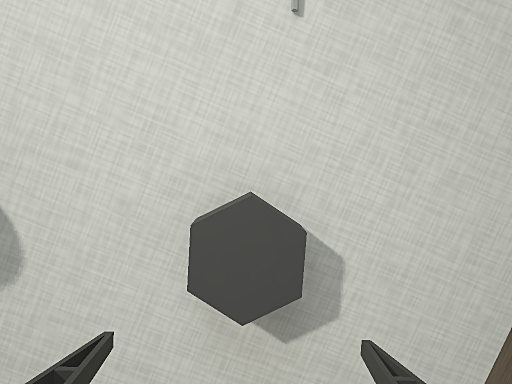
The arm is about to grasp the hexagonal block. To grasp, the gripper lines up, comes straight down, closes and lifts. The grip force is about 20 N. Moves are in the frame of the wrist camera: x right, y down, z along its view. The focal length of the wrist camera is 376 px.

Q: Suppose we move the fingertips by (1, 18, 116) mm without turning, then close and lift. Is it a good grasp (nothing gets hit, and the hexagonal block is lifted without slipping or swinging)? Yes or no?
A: No

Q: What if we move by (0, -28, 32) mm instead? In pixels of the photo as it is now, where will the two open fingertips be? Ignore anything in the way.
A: (138, 254) and (342, 262)

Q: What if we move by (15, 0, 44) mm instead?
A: (176, 305) and (367, 312)

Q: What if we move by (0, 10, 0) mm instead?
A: (113, 363) and (361, 371)

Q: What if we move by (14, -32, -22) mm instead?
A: (131, 269) and (421, 280)
